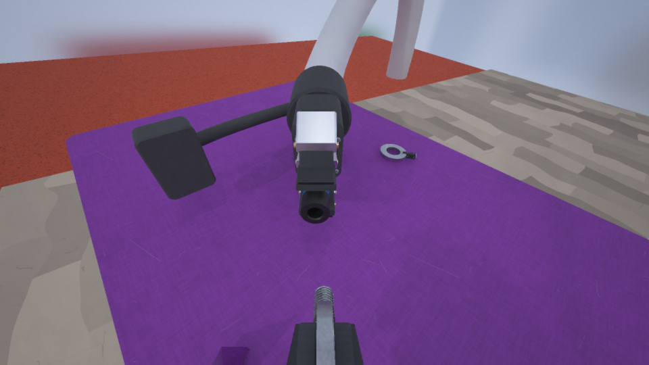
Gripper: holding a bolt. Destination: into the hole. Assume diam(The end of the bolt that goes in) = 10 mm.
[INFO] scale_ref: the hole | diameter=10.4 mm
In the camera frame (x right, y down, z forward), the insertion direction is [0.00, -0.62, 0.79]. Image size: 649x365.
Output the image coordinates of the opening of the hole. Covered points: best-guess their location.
[315, 213]

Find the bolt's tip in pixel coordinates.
[323, 293]

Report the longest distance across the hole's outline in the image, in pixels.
16 px

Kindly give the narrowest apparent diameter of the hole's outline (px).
11 px

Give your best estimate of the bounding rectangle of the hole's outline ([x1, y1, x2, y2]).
[307, 208, 322, 219]

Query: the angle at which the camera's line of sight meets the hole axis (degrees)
46.1 deg

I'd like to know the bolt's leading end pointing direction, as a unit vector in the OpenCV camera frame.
[-0.02, -0.29, 0.96]

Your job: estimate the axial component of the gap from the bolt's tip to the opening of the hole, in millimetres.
48.5 mm

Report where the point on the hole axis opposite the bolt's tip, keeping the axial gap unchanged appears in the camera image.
[312, 284]

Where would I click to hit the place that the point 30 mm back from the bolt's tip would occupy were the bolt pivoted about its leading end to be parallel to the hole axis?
[323, 364]

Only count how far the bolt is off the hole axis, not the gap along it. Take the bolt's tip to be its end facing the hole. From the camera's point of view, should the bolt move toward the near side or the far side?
Toward the near side.

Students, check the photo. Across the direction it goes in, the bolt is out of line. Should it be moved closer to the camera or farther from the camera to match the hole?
Closer

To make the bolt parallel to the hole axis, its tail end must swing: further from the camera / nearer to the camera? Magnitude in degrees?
further, 21.6 deg

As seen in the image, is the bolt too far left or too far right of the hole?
Too far right

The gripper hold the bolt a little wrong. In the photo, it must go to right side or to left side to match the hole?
Left side
